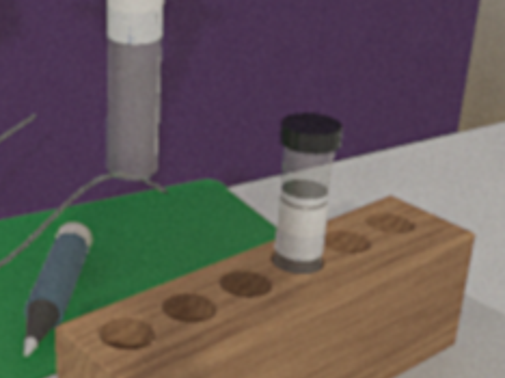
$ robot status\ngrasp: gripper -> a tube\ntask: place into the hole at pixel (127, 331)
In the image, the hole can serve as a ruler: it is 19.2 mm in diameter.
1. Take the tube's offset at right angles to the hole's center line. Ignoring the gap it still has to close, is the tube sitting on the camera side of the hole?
No
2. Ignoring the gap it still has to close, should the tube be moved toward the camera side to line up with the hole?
Yes
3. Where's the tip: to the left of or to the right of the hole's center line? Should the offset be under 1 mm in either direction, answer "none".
none
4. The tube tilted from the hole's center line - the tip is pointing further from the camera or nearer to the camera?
Further
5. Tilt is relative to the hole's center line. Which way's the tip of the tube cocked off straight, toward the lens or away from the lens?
Away
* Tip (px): (131, 169)
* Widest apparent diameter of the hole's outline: 57 px
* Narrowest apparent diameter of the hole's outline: 33 px
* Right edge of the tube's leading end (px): (153, 170)
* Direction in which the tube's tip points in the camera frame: [0.00, 0.89, 0.45]
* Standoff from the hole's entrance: 44 mm
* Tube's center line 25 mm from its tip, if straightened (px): (132, 103)
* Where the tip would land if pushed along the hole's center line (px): (129, 276)
